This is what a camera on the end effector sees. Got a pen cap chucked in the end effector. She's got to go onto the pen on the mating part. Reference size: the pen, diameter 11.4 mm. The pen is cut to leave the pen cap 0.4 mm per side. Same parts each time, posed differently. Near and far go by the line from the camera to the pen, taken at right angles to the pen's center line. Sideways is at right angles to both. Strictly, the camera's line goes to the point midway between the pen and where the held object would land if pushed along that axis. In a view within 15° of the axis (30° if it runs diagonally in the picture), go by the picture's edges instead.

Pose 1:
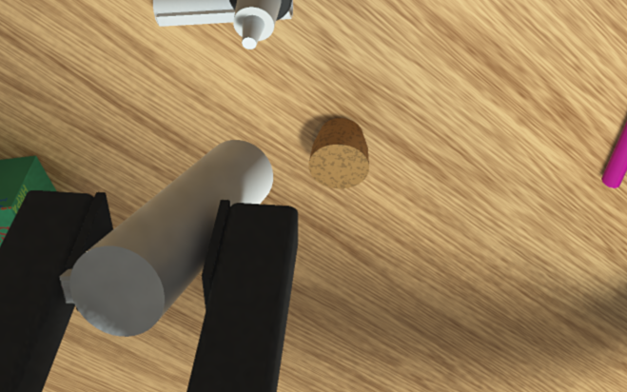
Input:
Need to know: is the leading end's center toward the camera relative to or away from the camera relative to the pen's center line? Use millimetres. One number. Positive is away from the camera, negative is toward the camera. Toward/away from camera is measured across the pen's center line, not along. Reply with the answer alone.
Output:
+1.6
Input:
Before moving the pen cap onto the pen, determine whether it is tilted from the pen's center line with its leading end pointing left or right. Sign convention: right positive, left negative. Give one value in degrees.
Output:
+15
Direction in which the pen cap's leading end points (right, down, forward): [0.14, -0.27, 0.95]

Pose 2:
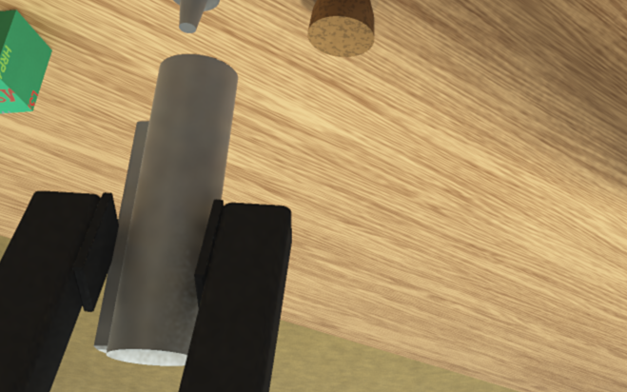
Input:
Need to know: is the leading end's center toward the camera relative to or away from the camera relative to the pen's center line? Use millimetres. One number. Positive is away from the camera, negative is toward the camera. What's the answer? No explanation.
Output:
-2.6
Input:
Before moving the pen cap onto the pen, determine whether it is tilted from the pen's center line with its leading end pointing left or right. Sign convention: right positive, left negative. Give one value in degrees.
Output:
-2
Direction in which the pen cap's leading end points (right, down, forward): [0.03, -0.90, 0.44]

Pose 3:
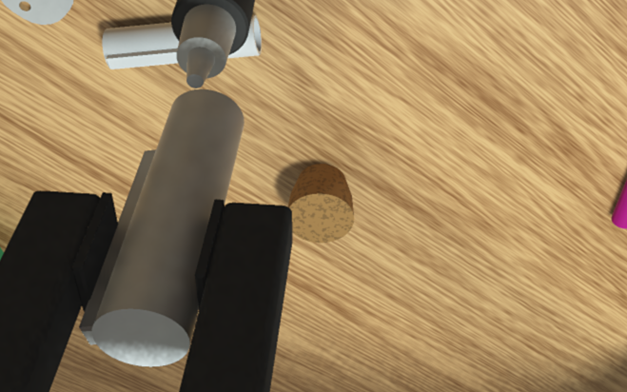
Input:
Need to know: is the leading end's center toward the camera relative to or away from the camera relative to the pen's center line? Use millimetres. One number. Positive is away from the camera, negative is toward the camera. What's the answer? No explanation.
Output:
+5.5
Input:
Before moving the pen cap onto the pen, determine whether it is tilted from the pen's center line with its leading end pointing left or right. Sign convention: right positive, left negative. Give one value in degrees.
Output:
+2
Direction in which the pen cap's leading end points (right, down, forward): [0.00, -0.64, 0.77]

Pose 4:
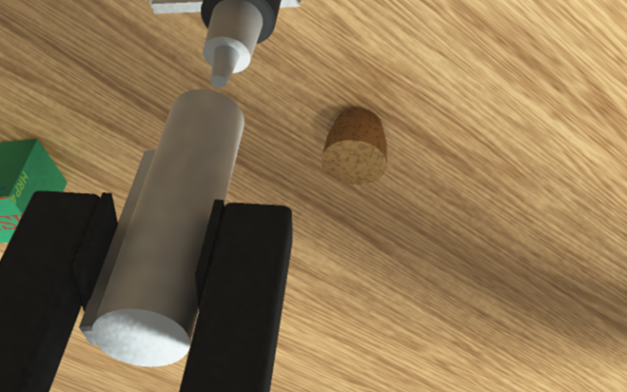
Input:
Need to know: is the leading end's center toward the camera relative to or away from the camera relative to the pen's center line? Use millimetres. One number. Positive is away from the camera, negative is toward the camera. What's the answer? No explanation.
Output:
+2.0
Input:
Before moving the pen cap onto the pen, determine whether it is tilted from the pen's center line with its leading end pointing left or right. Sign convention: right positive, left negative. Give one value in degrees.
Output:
0
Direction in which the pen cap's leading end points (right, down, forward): [0.00, -0.64, 0.77]

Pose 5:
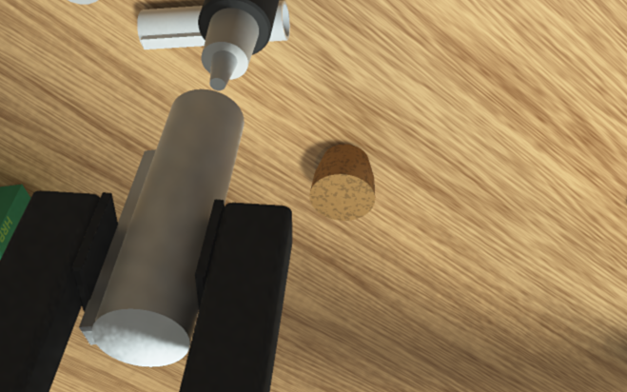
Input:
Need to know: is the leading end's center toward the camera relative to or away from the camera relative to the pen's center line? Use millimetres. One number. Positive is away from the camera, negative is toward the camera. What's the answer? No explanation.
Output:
0.0
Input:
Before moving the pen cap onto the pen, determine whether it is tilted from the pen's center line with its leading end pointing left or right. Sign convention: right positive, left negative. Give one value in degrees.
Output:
0
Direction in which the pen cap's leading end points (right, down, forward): [0.00, -0.64, 0.77]

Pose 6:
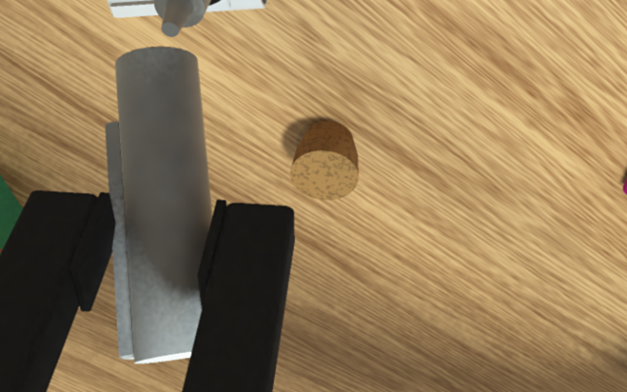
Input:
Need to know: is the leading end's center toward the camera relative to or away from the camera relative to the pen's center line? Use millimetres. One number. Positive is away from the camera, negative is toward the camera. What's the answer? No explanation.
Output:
0.0
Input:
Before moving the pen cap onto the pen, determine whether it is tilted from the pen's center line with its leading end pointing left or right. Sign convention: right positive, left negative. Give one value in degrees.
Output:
-23
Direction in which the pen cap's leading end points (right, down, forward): [-0.16, -0.95, 0.28]
